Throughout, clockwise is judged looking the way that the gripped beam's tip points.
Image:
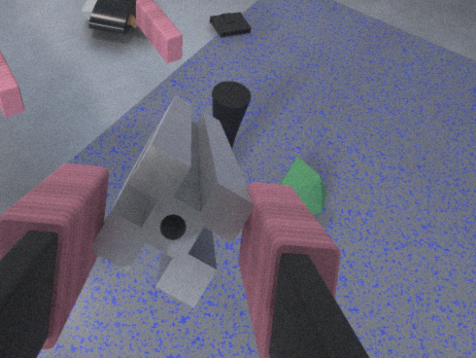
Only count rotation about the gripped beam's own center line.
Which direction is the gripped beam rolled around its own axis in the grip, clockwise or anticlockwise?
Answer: clockwise
